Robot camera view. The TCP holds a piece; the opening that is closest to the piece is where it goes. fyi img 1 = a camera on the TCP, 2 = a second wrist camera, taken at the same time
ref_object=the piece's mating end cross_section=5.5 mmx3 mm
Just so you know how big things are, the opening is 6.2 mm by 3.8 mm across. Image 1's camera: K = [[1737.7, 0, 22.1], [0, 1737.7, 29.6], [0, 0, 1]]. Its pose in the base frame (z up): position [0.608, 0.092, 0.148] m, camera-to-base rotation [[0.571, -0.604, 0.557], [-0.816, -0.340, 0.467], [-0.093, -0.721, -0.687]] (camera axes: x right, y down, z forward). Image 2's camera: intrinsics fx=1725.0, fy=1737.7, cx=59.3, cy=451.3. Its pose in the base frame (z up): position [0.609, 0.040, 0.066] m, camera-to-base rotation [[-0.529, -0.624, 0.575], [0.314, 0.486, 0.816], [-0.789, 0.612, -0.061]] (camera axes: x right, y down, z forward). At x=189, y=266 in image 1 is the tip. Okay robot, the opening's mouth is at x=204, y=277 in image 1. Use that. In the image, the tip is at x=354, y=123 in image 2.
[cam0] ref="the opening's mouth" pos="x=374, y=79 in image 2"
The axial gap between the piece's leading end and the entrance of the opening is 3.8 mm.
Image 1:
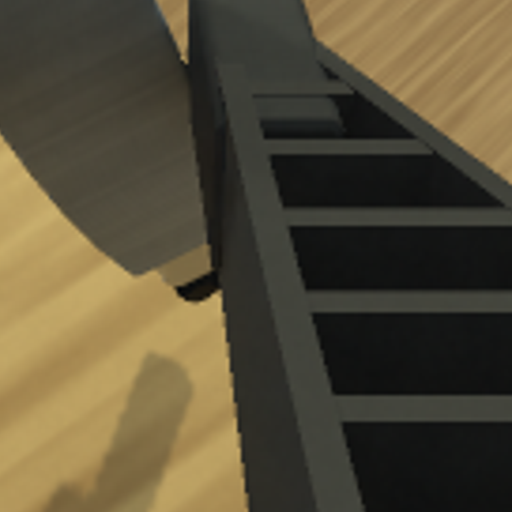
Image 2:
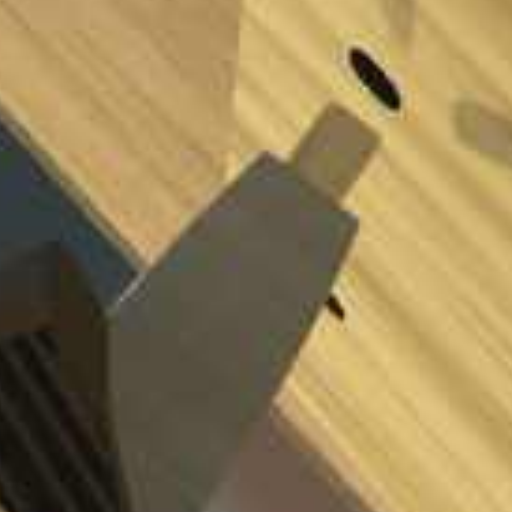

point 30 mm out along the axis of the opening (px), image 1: x=225, y=69
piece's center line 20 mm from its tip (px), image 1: x=124, y=150
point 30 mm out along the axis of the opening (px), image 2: x=72, y=293
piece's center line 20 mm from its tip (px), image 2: x=208, y=328
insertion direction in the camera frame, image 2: [0.80, -0.58, 0.17]
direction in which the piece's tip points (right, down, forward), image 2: [0.58, -0.81, 0.11]
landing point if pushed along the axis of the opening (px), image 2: x=391, y=97
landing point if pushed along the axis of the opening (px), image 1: x=187, y=289

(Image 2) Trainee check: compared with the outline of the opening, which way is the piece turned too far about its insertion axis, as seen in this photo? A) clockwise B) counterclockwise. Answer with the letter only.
A

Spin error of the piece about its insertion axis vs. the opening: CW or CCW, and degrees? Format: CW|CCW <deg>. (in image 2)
CW 18.9

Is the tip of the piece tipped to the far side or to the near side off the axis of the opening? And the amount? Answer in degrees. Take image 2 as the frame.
near side, 2.0 degrees

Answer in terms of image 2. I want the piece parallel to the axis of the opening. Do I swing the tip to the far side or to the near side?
far side

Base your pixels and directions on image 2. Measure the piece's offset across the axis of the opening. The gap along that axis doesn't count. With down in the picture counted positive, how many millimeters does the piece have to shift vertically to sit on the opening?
-1.9 mm

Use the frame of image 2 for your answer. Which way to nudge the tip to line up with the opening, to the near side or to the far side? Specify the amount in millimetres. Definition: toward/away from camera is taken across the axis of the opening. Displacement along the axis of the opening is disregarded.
far side, 0.7 mm

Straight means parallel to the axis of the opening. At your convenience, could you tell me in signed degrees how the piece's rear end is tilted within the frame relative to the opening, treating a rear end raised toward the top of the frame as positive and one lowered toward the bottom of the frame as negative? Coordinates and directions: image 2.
-18.5°

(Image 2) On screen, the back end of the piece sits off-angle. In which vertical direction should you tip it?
Up

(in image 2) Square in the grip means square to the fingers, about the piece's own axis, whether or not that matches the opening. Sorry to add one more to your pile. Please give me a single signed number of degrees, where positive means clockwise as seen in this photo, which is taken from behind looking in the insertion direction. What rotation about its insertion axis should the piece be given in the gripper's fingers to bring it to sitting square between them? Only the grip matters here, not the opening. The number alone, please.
20.1

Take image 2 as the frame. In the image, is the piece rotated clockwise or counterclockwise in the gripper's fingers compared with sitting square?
counterclockwise
